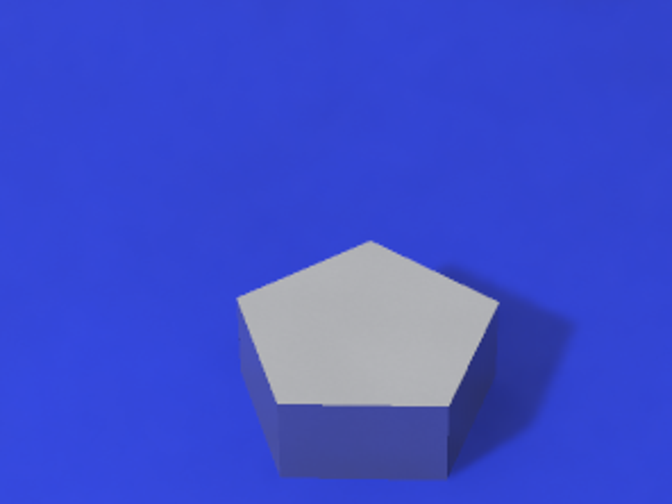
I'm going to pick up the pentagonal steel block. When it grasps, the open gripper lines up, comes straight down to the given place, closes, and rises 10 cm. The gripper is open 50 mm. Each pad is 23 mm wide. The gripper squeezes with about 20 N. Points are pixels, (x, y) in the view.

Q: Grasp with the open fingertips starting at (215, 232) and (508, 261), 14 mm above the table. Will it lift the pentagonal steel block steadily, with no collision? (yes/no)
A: no
